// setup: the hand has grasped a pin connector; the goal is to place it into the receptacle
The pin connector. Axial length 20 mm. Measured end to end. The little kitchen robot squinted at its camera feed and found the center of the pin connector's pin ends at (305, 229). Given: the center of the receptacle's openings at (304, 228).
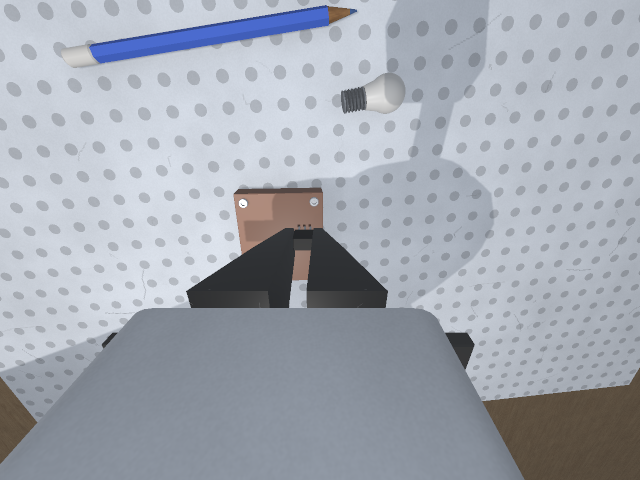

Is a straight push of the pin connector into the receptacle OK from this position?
Not yet. Tilt the pin connector's back end 4.0° right and 3.0° to the near side, pivoting on its tip. Then slide it straight in.
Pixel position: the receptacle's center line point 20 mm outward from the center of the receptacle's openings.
(304, 240)
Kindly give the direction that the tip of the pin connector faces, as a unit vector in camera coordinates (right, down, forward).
[0.00, -0.46, 0.89]
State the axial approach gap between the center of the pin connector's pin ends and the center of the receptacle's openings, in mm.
4
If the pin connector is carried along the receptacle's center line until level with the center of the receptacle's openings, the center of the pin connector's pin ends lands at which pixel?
(305, 227)
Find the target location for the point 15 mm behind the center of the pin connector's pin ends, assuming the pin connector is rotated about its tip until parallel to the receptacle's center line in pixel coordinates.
(305, 239)
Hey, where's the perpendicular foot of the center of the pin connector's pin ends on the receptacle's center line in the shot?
(304, 230)
